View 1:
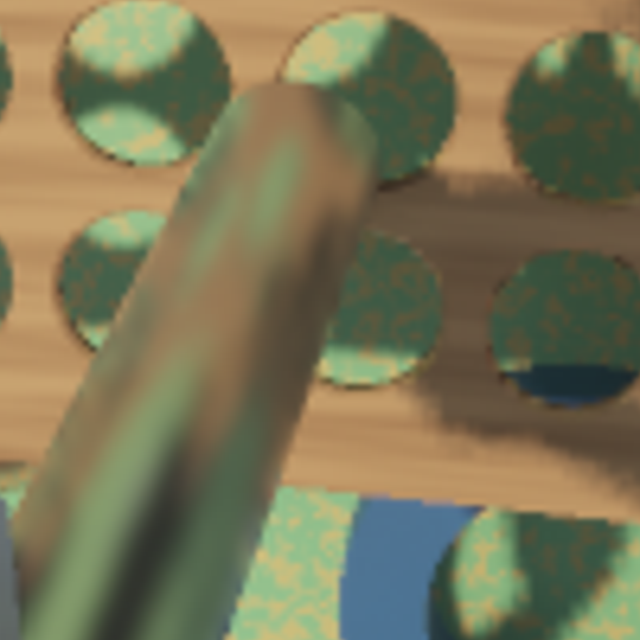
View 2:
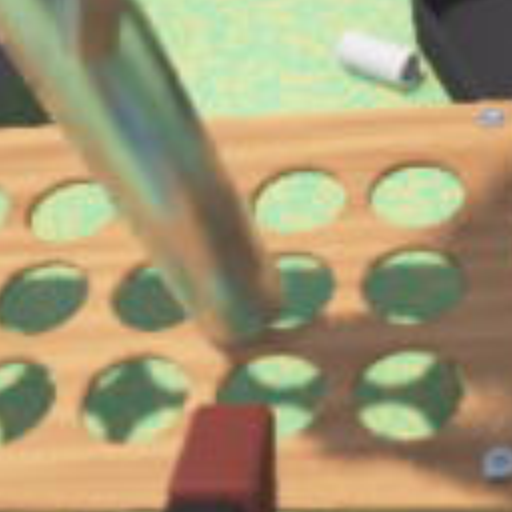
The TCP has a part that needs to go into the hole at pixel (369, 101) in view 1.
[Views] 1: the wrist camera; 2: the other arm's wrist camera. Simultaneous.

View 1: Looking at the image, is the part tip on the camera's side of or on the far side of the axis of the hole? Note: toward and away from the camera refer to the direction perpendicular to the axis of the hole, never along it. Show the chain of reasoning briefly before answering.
View 1: tip at (295, 160), hole at (369, 101)
View 2: tip at (238, 298), hole at (284, 285)
Let g be the gap along the axis, d the offset away from view 1's camera, and s the offset to the right in view 1
s ≈ -4.8 mm
In view 1 it looks 6.7 mm out along the axis: 0.25 g + 0.97 d + 0.05 s = 6.7
In view 2 it looks 0.1 mm out along the axis: 0.68 g - 0.63 d - 0.38 s = 0.1
Solving: g = 3.3 mm, d = 6.3 mm
Final answer: far side

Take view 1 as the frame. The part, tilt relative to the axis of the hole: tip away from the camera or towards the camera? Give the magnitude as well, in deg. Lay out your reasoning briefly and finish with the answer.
If it were straight, the part would be seen about 17° from end-on
It's seen about 28° from end-on
Its tail end leans 28 - 17 = 11° away from the camera, so its tip points towards the camera
Final answer: 11° towards
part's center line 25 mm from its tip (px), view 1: (237, 298)
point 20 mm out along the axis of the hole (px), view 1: (353, 163)
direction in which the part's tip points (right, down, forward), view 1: [0.29, -0.60, 0.74]
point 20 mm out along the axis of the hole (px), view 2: (260, 195)
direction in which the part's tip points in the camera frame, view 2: [0.20, 0.57, 0.79]
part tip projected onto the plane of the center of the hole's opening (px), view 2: (242, 311)
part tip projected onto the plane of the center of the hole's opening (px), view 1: (298, 150)

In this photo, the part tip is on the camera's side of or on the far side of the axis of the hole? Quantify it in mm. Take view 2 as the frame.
2.7 mm to the camera's side

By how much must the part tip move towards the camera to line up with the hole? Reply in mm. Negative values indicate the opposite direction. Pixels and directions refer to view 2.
-2.7
